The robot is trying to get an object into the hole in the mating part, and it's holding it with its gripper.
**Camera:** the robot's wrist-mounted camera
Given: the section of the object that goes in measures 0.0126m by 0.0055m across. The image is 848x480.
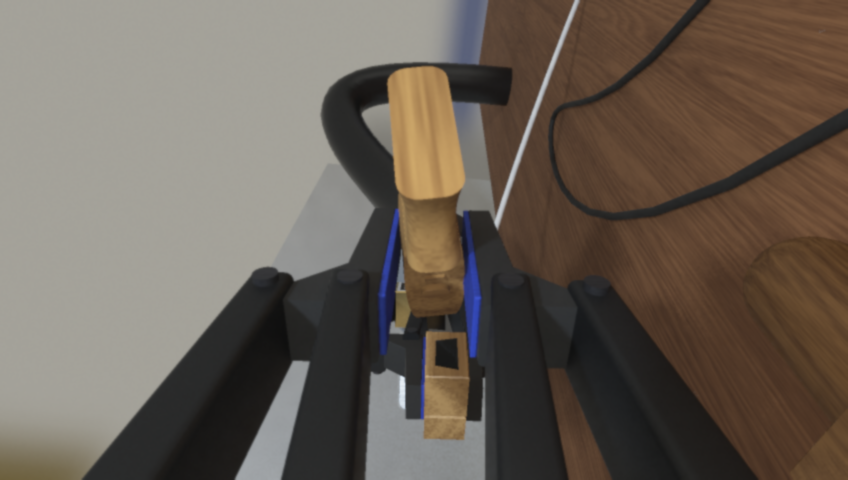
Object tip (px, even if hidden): (434, 313)
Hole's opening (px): (446, 352)
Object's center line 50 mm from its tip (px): (429, 231)
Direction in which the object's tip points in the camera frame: [0.04, 0.52, 0.86]
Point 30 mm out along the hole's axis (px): (450, 277)
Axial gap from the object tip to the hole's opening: 12.7 mm
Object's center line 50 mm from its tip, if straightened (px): (439, 167)
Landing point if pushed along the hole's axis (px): (433, 343)
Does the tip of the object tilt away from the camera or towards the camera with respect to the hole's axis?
Away
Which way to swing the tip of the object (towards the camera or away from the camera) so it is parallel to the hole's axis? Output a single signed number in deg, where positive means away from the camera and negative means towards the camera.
-29
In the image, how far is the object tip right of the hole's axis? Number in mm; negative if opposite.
-4.4
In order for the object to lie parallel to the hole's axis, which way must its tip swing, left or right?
Left
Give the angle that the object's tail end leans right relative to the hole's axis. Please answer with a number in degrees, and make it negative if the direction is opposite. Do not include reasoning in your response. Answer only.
-2
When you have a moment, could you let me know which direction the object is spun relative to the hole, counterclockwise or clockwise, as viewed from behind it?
Counterclockwise
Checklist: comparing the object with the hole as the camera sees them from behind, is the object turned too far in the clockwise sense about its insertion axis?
No
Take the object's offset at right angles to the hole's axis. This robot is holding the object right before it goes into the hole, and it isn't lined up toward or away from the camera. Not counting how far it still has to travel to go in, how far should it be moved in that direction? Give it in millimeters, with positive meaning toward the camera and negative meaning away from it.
+4.2 mm
